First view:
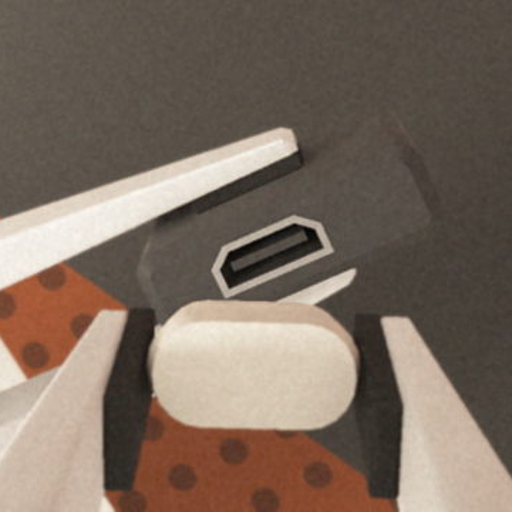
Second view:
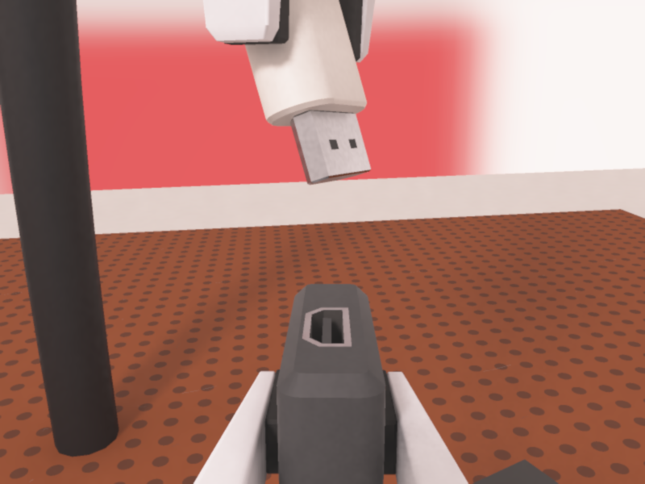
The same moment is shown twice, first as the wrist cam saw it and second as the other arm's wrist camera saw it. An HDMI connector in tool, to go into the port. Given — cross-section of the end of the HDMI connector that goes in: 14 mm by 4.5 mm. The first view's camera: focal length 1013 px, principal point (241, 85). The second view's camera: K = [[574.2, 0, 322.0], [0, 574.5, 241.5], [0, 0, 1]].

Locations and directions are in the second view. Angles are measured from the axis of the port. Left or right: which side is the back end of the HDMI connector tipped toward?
Left

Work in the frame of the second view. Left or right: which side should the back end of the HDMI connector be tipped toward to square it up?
Right

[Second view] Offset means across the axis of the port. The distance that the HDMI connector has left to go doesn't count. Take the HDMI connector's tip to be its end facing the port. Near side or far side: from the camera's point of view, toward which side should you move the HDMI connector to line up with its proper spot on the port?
Far side

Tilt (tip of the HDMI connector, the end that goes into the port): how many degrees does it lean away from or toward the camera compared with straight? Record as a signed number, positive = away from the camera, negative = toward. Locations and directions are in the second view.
-9°

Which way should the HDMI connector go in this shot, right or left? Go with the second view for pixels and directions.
It should go left.

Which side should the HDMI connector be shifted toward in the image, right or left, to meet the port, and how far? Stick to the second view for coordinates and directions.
Left, 1.6 mm
